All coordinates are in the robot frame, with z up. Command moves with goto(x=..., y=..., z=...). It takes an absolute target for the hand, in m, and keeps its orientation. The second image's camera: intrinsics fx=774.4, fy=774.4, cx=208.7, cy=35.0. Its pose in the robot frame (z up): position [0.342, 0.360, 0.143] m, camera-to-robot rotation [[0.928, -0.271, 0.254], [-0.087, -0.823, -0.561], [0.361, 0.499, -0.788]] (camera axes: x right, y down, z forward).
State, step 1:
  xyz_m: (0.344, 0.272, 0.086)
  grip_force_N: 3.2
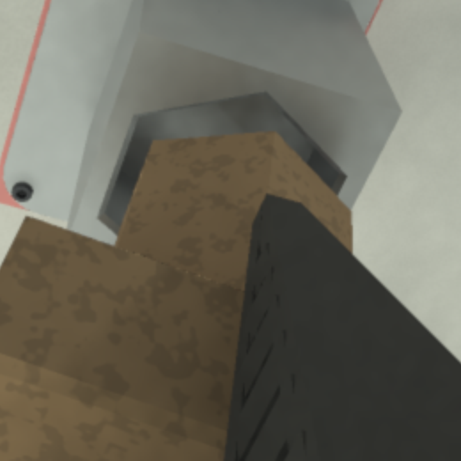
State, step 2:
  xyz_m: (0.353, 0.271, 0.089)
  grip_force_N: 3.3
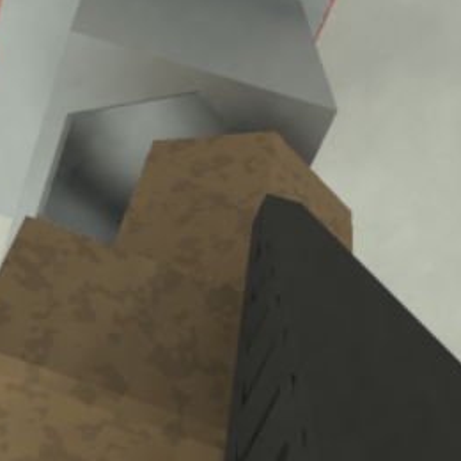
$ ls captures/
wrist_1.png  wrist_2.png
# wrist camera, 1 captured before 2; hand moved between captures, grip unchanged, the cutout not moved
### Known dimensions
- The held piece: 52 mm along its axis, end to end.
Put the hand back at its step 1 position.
goto(x=0.344, y=0.272, z=0.086)
